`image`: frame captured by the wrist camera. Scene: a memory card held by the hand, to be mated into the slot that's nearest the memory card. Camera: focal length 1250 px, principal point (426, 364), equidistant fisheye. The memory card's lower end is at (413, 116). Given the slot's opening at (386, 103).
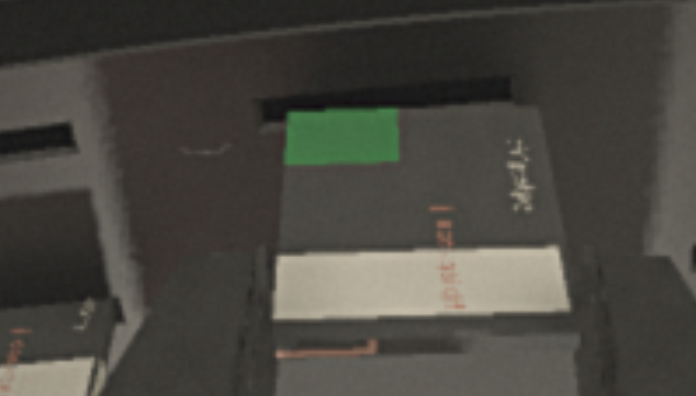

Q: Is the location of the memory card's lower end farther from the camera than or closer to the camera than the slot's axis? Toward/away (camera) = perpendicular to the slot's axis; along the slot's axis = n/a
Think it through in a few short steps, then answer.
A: Leading end at (413, 116), slot at (386, 103)
Gap along the axis ≈ 1.5 mm
Pushed straight in, it lands at (413, 108)
Its miss has a component of 7.6 px farther from the camera
Scale that way ≈ 8.91 px/mm
Offset = 7.6 / 8.91 = 0.9 mm
=> farther

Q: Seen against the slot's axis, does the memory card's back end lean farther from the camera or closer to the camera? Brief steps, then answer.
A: Leading end at (413, 116)
30 mm back along its center line: (427, 328)
If it were straight, that would be at (429, 310)
The difference has a component of 18.7 px farther from the camera
At about 9.99 px/mm, that's 18.7 / 9.99 = 1.9 mm
Its back end leans asin(1.9 / 30) = 4° that way, so its leading end points closer to the camera
=> farther

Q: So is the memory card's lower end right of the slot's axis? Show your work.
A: Leading end at (413, 116), slot at (386, 103)
Gap along the axis ≈ 1.5 mm
Pushed straight in, it lands at (413, 108)
Its miss has a component of 26.4 px right
Scale that way ≈ 10.28 px/mm
Offset = 26.4 / 10.28 = 2.6 mm
=> yes

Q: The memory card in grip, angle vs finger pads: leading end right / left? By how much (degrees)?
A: 2 degrees left

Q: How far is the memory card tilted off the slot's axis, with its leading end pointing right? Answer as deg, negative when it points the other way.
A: 1

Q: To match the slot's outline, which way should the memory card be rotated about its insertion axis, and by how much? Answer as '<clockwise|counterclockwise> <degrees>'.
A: counterclockwise 4

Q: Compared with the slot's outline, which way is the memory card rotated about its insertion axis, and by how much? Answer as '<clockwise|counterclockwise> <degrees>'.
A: clockwise 4

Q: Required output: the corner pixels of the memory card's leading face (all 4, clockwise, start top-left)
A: (288, 111), (537, 104), (536, 122), (290, 129)

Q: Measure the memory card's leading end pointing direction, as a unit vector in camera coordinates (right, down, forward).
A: [-0.04, -0.70, 0.71]

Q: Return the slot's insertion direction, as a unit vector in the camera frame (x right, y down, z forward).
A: [-0.05, -0.66, 0.75]
